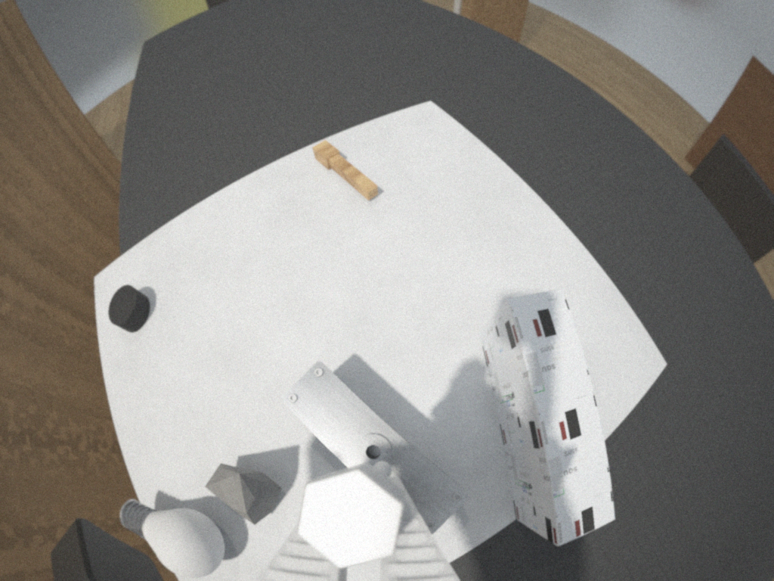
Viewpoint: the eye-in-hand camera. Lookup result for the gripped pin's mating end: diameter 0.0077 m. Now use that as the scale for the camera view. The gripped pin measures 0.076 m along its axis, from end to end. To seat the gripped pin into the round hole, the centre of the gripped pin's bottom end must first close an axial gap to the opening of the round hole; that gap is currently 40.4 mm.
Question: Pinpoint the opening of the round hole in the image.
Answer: (373, 452)
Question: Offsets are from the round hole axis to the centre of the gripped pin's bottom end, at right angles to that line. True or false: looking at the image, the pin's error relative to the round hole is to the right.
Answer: True
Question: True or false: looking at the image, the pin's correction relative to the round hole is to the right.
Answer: False
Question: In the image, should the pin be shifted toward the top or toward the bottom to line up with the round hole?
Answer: Toward the top
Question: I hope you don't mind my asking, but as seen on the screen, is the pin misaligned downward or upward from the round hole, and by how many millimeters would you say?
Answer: Downward, 4.3 mm
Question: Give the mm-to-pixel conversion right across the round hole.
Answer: 1.9
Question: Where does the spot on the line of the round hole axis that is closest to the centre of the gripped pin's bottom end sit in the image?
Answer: (366, 459)
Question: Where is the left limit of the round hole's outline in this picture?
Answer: (365, 452)
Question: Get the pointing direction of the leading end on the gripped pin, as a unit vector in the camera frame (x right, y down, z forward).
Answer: [0.07, 0.41, 0.91]
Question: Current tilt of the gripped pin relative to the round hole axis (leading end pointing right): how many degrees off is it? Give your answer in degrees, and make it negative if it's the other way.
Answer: 2
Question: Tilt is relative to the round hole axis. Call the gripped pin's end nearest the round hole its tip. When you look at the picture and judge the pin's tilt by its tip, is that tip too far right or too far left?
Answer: The tip is too far right.
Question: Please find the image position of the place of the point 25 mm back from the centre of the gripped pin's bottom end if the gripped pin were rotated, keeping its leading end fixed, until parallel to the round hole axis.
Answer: (379, 479)
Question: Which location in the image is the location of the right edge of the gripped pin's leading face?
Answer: (390, 470)
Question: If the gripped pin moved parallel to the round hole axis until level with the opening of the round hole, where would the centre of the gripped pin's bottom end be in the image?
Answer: (385, 460)
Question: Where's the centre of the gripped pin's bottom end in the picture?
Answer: (382, 470)
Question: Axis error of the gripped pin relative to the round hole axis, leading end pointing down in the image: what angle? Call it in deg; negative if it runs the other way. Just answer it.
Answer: 0
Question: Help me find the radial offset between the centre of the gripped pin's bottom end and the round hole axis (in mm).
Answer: 7.6
